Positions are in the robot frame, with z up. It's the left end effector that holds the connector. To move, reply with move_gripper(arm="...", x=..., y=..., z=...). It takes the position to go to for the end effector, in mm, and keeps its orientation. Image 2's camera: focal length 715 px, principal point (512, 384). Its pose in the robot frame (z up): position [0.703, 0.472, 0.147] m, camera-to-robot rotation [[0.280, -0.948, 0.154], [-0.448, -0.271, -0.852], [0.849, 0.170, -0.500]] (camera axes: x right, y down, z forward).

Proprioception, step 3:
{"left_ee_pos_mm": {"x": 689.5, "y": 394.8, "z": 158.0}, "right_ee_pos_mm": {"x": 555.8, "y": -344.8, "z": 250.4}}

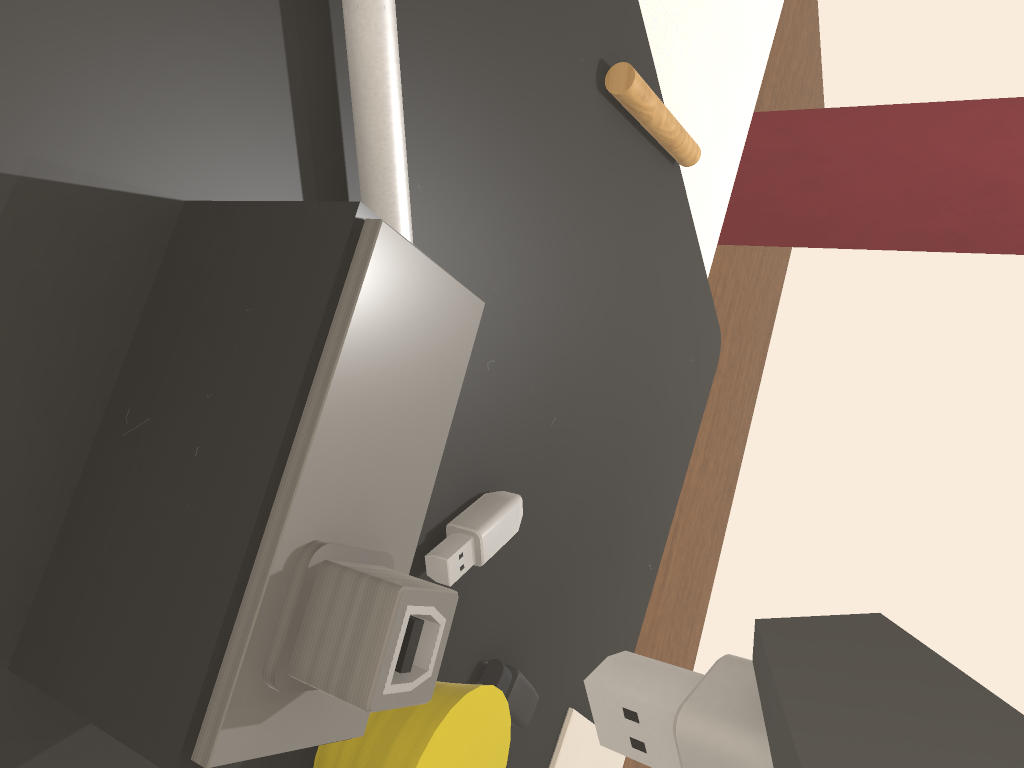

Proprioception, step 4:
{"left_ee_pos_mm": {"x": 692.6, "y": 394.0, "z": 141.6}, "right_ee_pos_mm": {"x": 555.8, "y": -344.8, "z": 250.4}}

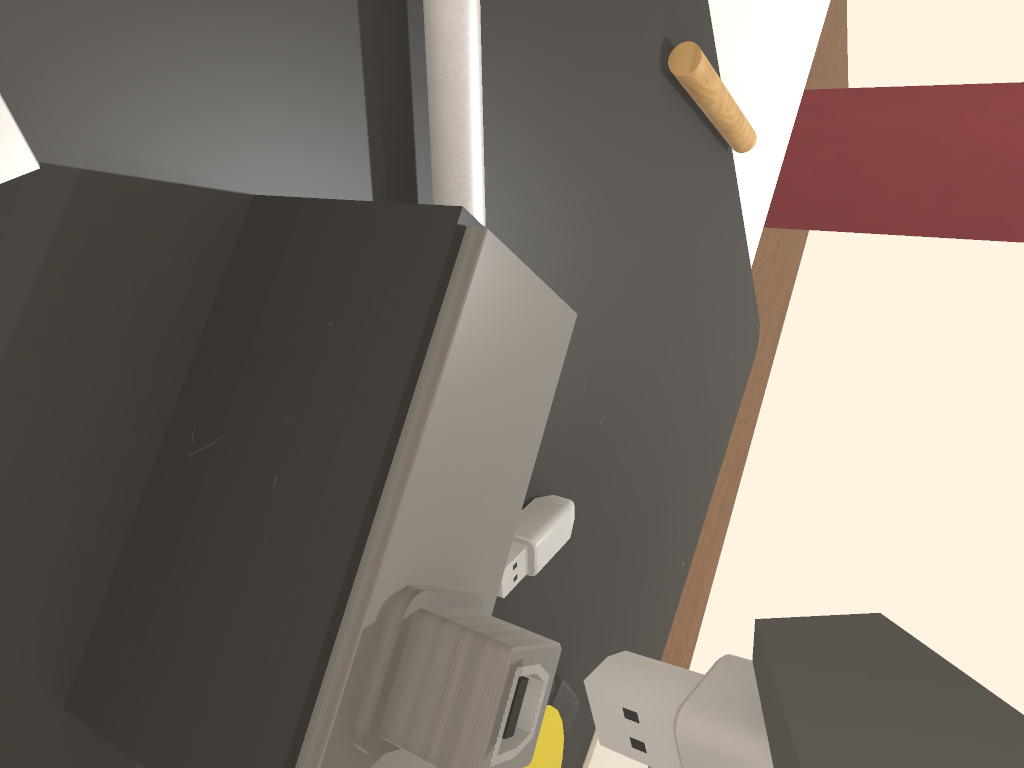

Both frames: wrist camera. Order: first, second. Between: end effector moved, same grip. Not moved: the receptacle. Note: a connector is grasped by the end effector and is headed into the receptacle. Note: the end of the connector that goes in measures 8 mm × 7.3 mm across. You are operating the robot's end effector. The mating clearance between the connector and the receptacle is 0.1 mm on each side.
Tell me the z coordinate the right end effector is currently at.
250.4 mm
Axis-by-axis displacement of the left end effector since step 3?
{"x": 3.1, "y": -0.8, "z": -16.4}
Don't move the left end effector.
move_gripper(arm="left", x=692.6, y=394.0, z=141.6)
